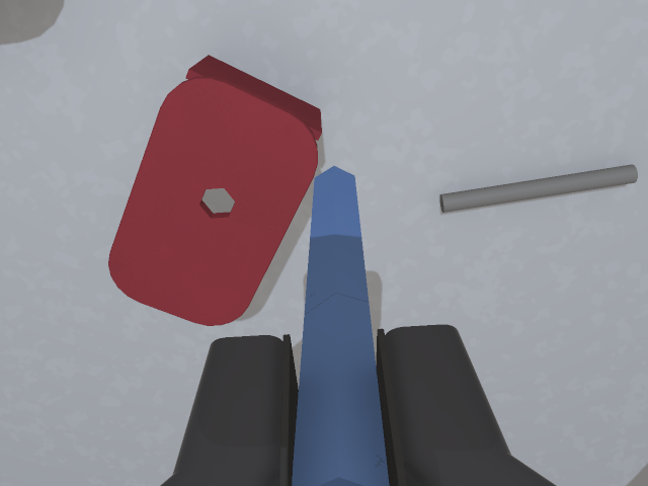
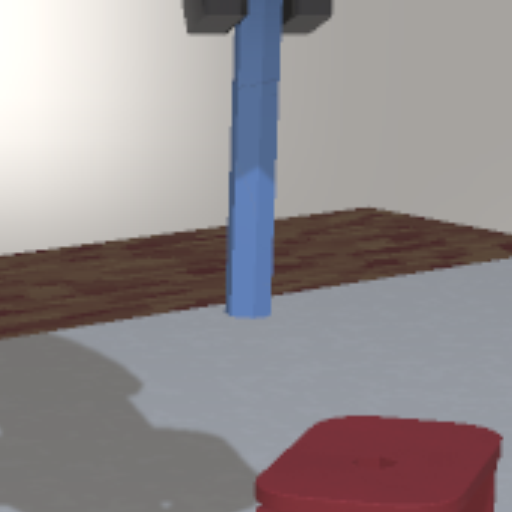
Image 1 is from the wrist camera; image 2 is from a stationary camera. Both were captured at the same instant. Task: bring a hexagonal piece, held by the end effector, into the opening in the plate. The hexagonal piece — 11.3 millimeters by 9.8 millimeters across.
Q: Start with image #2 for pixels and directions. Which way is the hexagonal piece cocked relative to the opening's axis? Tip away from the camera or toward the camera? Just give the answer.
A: toward

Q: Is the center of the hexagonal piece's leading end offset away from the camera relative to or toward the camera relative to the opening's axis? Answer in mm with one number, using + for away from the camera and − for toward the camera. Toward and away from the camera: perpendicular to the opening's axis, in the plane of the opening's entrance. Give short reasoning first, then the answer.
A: Image #2: tip at [247, 314], opening at [374, 462]
Image #1: tip at [335, 187], opening at [217, 203]
Let g be the gap along the axis, d the offset away from image #2's camera, and s the offset to the right in image #2
s ≈ -32.4 mm
In image #2 it looks 34.5 mm out along the axis: 0.97 g + 0.26 d + 0.01 s = 34.5
In image #1 it looks -14.8 mm out along the axis: 0.41 g + 0.88 d + 0.22 s = -14.8
Solving: g = 43.7 mm, d = -29.1 mm
So: -29.1
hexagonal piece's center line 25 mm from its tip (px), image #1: [336, 234]
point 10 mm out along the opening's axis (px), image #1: [212, 215]
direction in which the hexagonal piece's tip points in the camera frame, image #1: [0.01, -0.48, 0.88]
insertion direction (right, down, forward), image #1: [-0.02, -0.45, 0.89]
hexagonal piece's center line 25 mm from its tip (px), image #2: [251, 209]
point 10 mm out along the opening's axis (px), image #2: [375, 424]
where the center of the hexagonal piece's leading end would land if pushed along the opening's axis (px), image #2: [245, 490]
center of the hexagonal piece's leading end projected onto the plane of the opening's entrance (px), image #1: [329, 139]
